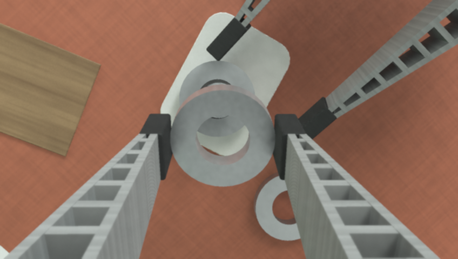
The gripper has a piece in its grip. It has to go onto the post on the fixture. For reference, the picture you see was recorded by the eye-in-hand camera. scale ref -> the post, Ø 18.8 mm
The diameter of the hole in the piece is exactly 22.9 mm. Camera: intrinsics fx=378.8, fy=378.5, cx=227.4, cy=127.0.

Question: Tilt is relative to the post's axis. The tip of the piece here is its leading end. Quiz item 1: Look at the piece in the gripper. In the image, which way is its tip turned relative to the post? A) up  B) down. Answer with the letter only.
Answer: A
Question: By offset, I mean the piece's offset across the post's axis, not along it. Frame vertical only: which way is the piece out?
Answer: Toward the bottom
